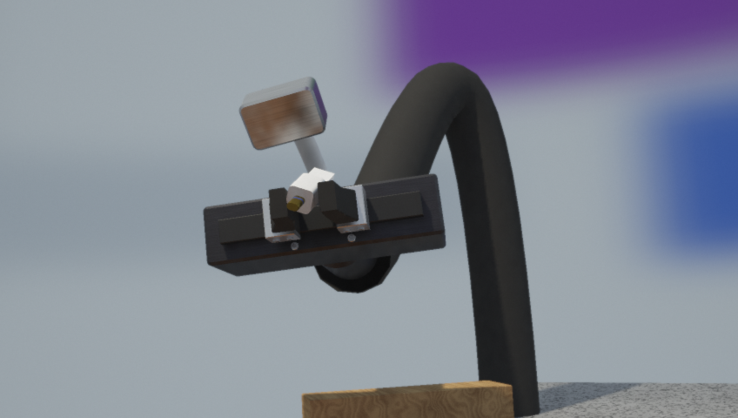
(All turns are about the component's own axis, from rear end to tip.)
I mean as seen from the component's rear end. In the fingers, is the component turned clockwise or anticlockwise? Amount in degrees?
Anticlockwise, 23 degrees

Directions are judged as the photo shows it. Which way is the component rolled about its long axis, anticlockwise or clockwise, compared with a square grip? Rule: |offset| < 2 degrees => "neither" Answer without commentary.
Clockwise

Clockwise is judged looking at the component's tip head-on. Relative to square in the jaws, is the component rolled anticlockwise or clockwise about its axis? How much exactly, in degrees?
Clockwise, 23 degrees
